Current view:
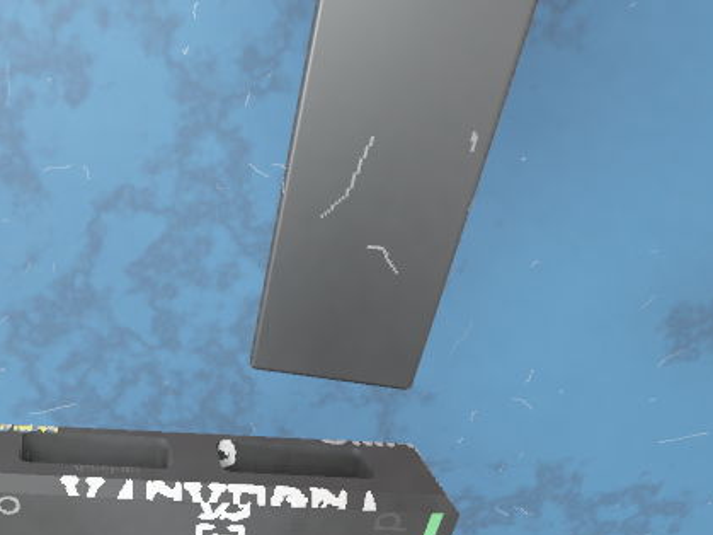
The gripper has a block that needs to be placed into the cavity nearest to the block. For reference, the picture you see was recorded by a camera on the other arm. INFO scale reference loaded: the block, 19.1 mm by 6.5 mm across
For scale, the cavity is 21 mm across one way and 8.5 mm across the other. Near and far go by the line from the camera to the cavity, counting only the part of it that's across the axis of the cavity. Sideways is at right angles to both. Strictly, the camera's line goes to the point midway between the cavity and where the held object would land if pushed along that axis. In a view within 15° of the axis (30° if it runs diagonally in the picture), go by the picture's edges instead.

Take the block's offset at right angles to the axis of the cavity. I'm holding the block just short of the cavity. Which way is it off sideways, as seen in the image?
Right.
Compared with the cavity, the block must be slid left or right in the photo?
Left
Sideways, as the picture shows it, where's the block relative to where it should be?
Too far right
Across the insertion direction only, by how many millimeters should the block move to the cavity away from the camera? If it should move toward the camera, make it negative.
+3.4 mm
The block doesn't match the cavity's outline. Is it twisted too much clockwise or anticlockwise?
clockwise
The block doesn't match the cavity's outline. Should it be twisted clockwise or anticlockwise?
anticlockwise
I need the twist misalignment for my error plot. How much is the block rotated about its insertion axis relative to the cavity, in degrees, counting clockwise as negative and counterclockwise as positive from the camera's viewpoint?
-13°
